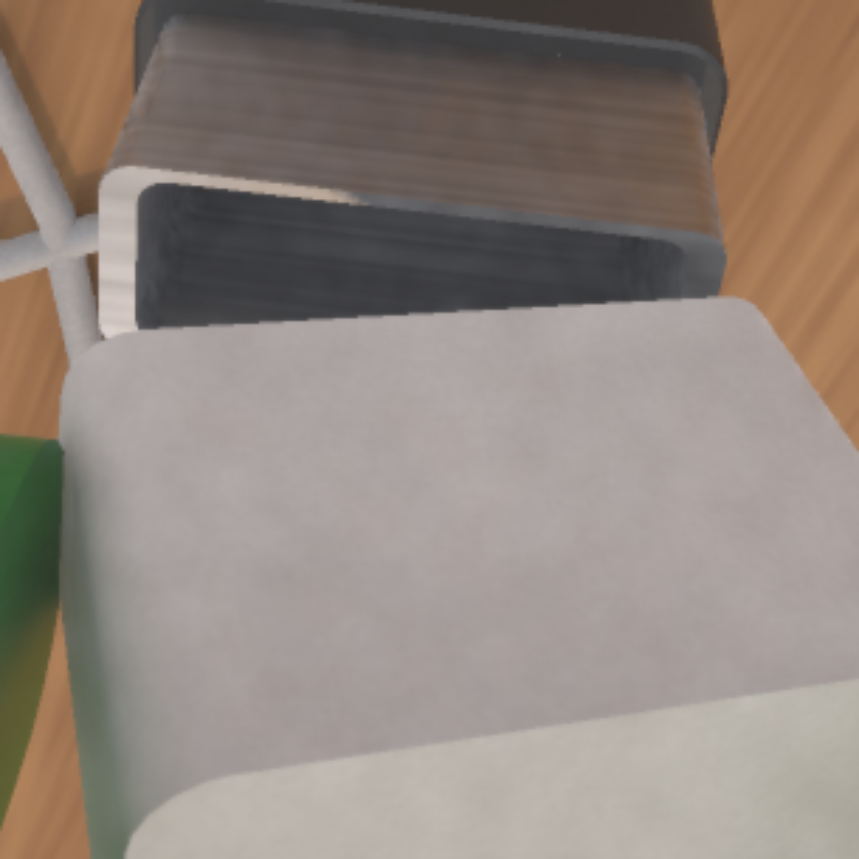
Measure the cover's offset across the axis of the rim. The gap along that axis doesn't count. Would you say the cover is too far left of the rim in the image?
No
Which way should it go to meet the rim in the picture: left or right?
Left
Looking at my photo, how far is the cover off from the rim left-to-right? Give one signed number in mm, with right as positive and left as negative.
+2.4 mm
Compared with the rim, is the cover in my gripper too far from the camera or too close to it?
It's too far from the camera.
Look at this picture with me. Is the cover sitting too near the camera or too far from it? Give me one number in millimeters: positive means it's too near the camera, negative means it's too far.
-3.5 mm
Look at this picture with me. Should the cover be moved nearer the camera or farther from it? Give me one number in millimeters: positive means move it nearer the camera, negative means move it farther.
+3.5 mm
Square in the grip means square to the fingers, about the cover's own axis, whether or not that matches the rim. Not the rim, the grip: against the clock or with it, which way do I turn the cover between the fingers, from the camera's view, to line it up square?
against
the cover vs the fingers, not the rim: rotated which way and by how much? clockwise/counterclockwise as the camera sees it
clockwise, 3°
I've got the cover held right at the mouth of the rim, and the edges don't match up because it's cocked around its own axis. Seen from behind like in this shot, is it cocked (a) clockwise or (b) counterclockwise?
a
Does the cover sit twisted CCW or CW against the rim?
It sits twisted 3° CW.
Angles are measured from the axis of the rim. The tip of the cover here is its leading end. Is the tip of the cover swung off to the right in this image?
No.
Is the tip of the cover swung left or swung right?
It's swung left.
